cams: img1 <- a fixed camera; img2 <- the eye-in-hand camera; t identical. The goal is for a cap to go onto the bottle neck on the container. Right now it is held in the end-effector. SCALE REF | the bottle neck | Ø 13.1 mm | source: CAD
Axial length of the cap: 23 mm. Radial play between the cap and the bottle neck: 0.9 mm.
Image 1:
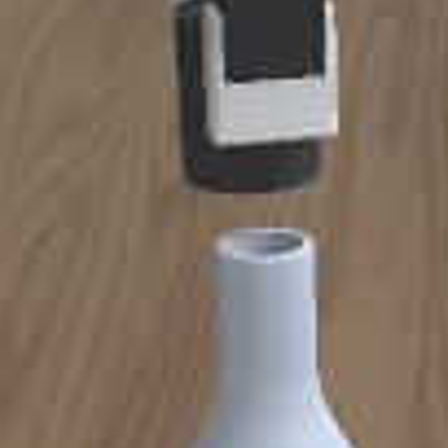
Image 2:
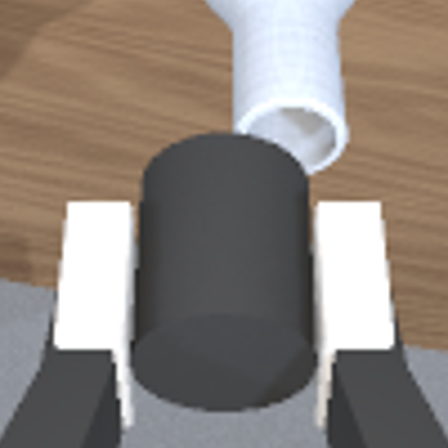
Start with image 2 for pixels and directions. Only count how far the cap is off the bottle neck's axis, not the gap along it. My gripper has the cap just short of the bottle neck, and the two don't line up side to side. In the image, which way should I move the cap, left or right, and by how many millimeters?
Right, 8 mm
